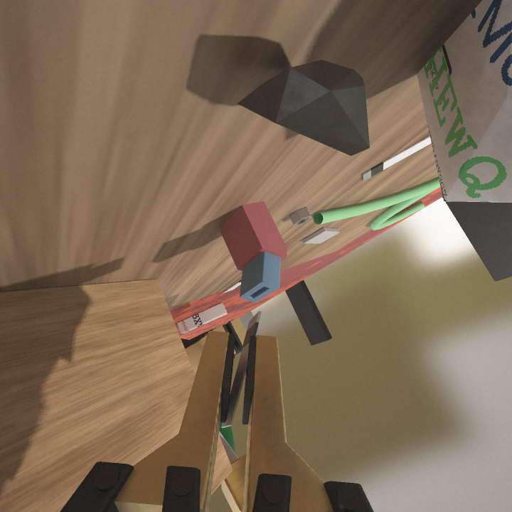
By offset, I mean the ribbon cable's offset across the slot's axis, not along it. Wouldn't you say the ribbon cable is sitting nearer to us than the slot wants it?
Yes
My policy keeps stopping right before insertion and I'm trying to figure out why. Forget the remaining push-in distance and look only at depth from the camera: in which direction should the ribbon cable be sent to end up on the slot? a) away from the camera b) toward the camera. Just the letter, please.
a
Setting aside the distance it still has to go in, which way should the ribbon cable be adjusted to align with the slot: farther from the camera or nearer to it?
Farther
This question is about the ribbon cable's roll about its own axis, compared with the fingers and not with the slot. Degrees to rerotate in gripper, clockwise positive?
-15.0°
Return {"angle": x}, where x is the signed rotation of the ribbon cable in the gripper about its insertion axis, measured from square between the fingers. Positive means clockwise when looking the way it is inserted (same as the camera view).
{"angle": 15.0}
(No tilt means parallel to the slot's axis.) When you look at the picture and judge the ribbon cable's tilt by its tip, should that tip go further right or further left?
The tip should go further left.
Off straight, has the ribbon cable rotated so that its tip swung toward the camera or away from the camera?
Away from the camera
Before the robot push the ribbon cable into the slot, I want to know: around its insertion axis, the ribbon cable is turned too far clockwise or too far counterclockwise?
Too far counterclockwise
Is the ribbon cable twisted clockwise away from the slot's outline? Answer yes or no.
No
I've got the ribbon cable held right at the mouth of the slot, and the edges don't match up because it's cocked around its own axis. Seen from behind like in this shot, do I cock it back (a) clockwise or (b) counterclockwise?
a
